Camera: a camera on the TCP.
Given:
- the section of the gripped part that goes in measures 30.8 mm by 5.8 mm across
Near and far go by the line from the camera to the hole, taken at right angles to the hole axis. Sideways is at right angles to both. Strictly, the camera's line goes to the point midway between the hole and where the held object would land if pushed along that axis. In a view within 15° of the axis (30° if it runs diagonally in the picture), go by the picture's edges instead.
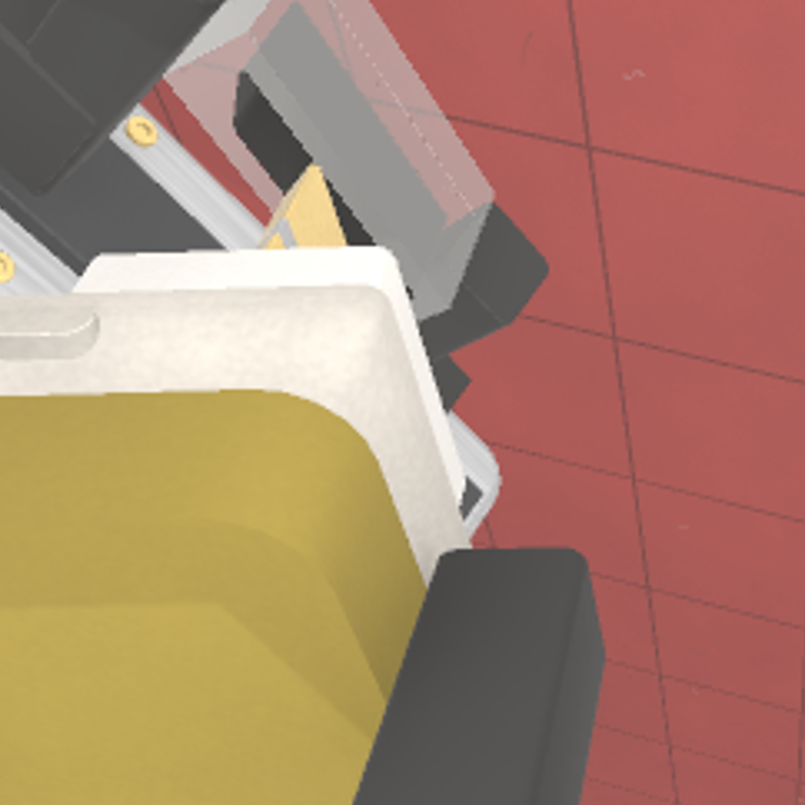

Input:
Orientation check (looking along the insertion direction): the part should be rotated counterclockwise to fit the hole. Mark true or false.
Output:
True
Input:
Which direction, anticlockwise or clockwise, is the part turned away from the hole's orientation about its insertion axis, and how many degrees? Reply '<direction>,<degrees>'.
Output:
clockwise,22
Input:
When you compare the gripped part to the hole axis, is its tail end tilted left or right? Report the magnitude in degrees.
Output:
Right, 2 deg
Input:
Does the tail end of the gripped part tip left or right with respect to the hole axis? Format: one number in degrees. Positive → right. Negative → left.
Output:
2
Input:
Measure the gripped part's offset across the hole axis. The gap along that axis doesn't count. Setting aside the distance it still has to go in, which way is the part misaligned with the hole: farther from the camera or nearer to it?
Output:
Farther
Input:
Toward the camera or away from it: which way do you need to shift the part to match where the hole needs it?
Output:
Toward
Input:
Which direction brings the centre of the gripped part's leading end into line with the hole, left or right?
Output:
Left
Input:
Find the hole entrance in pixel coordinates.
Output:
[316, 200]
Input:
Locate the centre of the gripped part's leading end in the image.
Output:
[337, 284]
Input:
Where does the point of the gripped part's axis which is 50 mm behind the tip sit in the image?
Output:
[205, 583]
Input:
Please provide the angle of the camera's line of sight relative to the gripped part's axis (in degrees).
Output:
37 deg
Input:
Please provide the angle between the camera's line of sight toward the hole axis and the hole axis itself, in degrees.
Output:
36 deg
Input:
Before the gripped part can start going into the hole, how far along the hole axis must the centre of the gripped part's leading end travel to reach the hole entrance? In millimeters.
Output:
10 mm
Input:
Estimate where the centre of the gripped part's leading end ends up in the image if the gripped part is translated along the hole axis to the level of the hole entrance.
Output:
[360, 238]
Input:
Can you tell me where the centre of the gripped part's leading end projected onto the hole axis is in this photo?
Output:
[290, 245]
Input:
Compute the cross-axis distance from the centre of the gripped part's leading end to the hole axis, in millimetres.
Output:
6 mm
